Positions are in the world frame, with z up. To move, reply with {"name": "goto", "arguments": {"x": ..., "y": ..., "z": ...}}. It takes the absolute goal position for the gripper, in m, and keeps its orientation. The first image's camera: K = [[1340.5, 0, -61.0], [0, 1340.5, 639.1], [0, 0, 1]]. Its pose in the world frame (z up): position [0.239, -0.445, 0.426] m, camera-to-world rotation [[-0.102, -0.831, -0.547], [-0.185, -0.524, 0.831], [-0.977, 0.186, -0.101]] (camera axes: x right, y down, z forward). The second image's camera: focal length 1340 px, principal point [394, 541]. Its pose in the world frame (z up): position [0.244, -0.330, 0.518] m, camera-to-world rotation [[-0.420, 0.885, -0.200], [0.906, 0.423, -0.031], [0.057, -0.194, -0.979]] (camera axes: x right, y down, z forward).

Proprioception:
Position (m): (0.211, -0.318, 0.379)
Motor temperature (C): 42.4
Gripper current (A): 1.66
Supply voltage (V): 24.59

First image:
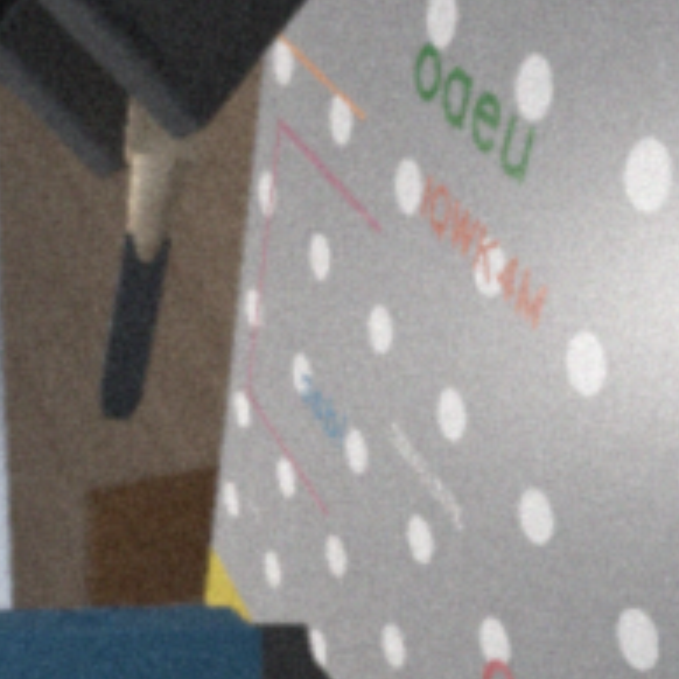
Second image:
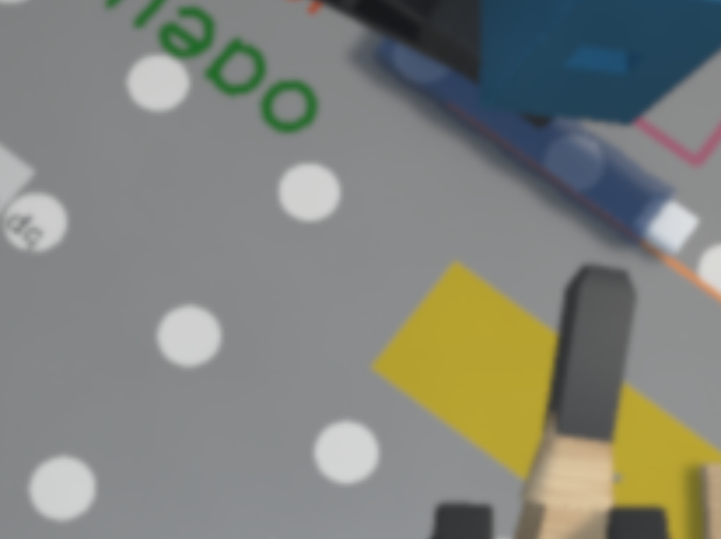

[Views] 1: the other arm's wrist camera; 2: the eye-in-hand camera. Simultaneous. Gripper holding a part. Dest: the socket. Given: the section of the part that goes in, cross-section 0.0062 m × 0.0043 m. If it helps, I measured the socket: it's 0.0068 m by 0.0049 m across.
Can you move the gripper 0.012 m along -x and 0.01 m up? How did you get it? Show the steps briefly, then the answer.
Now at (0.211, -0.318, 0.379)
Move by (-0.012, 0.000, 0.010)
x: 0.211 - 0.012 = 0.199
y: -0.318 + 0.000 = -0.318
z: 0.379 + 0.010 = 0.389
Answer: {"name": "goto", "arguments": {"x": 0.199, "y": -0.318, "z": 0.389}}
